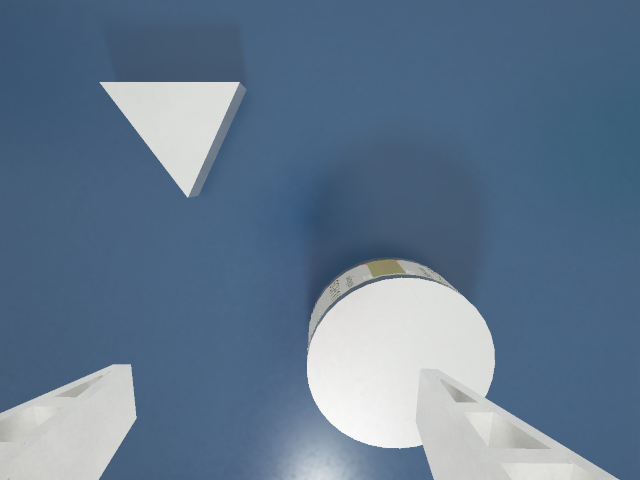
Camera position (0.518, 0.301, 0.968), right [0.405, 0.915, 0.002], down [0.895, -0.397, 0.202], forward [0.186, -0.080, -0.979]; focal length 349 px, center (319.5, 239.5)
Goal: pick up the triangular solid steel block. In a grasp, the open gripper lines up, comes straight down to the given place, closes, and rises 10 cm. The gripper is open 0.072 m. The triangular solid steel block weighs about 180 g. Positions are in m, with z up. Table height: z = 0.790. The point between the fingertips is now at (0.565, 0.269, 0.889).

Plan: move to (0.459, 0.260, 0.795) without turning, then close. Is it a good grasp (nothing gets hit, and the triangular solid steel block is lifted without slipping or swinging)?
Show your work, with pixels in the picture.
Open fingertips: (106, 84) and (262, 87)
Their height above the table: 0.005 m
Way in: clear.
The fingers overlap it by 0.010 m from their tips.
Width at the pads: 0.060 m
Once gripped, the pads press on it head-on.
Weight: about 180 g
Center of mass: (182, 124), 0.015 m horizontally from the middle of where it's gripped
The pads can hold that.
Answer: Yes
